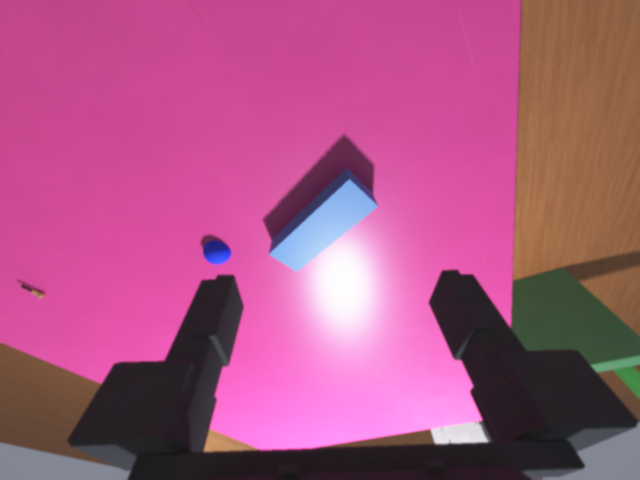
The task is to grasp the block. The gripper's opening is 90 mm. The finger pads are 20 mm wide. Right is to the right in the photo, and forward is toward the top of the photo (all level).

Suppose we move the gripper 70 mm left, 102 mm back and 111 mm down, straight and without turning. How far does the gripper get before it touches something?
All the way
